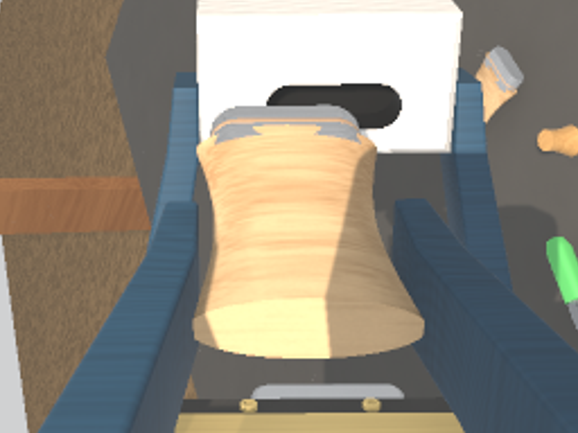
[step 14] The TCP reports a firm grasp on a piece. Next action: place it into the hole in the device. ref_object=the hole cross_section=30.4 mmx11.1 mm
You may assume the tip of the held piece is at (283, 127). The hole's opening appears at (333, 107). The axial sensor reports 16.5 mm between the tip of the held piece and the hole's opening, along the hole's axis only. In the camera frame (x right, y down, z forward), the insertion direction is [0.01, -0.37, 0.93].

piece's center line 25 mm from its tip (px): (291, 197)
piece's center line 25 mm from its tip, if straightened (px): (293, 185)
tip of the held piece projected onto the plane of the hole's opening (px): (278, 96)
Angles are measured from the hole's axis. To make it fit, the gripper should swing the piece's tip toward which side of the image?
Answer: Left
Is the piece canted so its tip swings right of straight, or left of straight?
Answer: Right
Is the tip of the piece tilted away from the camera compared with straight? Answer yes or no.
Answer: no
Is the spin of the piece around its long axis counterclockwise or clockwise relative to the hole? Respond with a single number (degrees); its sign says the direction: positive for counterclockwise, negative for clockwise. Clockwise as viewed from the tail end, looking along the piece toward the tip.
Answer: 0
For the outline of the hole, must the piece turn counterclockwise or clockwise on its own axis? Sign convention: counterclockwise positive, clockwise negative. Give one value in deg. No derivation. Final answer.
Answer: 0
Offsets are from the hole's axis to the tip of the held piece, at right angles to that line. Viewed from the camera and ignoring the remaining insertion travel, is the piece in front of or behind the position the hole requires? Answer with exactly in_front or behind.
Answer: in_front
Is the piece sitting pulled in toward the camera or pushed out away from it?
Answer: Pulled in toward the camera, 5.6 mm.
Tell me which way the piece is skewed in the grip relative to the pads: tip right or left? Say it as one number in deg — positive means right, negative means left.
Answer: 1
